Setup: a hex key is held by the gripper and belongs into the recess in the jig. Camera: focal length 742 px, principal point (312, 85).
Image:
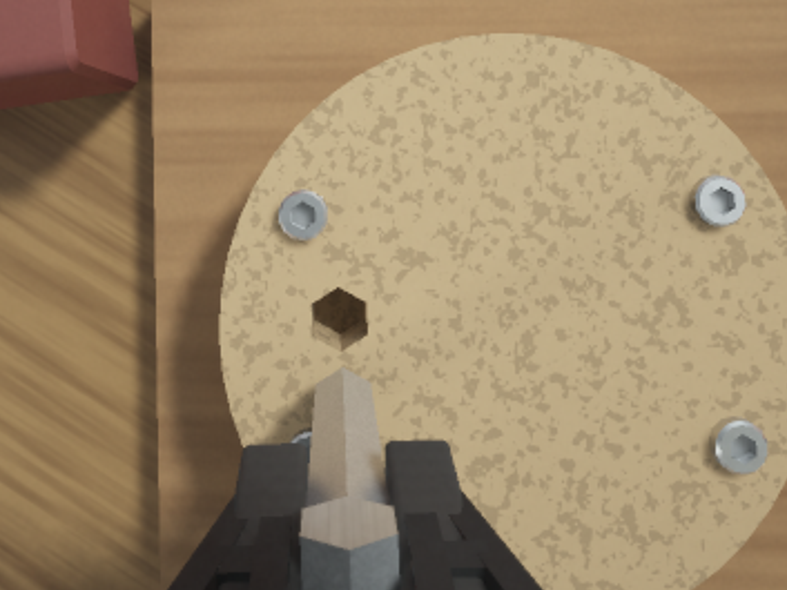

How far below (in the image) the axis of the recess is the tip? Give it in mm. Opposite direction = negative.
9.1
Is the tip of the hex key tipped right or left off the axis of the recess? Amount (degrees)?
0 degrees
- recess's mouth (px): (339, 319)
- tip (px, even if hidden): (343, 398)
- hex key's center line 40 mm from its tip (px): (350, 580)
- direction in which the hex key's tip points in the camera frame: [0.03, 0.09, 1.00]
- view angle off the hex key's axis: 18 degrees
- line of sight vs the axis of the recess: 12 degrees
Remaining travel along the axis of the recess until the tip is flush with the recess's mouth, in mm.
Hard to tell when looking along the axis: roughly 0 to 10 mm. A look from the side would help.
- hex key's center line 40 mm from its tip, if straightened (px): (350, 580)
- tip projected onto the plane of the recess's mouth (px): (343, 391)
